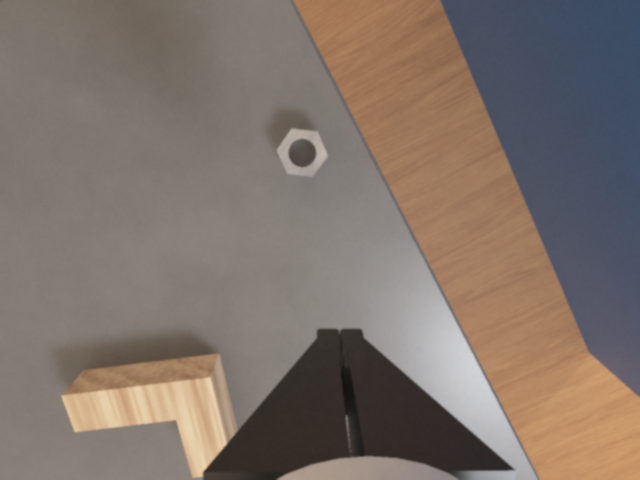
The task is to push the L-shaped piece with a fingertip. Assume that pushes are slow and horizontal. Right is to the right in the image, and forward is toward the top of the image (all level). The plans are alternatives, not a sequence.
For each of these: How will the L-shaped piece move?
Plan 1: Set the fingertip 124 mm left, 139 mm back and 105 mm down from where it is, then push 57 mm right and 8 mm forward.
It slides, and turns counterclockwise by about 35° (seen from above).
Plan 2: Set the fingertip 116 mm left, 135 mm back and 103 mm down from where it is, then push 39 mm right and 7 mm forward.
It slides, and turns counterclockwise by about 25° (seen from above).
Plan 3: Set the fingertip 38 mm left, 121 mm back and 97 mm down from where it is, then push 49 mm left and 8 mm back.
It slides, and turns clockwise by about 15° (seen from above).
